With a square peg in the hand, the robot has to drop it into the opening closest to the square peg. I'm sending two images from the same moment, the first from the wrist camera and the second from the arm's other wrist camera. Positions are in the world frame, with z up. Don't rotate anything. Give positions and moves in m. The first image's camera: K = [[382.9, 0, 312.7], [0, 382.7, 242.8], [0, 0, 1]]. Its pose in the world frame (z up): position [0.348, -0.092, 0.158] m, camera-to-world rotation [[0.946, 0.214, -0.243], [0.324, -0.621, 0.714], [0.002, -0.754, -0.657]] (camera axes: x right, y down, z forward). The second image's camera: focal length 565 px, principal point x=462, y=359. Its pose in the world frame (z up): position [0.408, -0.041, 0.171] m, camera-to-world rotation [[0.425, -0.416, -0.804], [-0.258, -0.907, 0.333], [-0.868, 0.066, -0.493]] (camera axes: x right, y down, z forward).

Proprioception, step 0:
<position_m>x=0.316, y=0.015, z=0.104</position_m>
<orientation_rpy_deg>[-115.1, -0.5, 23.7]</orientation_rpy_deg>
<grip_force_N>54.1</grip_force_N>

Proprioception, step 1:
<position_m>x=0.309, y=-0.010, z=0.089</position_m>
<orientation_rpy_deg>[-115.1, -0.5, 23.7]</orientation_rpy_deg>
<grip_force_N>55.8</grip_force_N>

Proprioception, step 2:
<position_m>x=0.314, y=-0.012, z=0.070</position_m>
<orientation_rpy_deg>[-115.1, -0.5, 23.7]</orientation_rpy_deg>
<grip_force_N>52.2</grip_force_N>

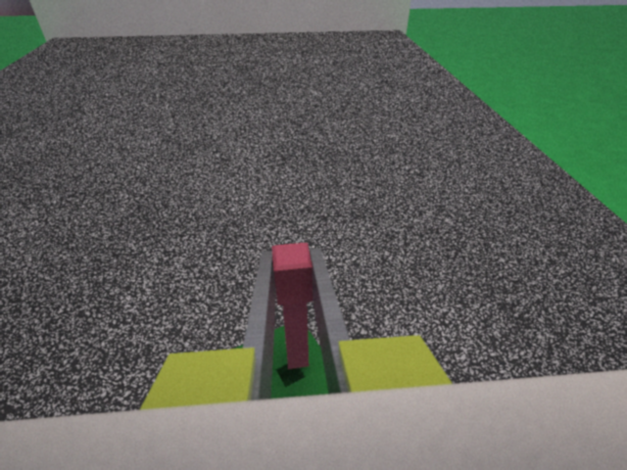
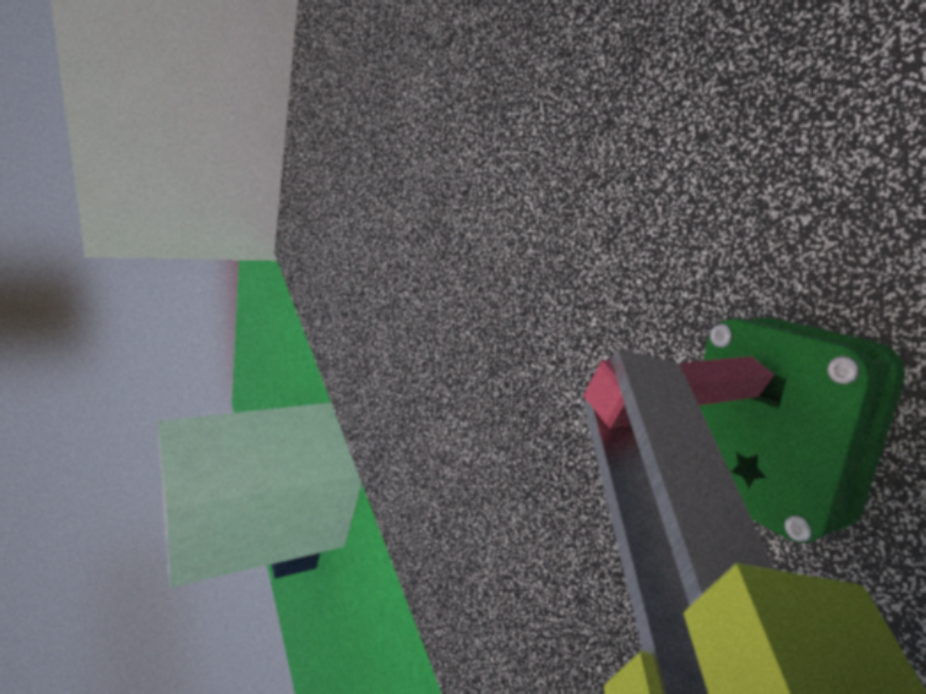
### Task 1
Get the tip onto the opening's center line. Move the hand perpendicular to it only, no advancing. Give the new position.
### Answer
x=0.312, y=-0.016, z=0.070
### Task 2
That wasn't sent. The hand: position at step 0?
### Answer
x=0.316, y=0.015, z=0.104
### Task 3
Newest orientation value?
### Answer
[-115.1, -0.5, 23.7]
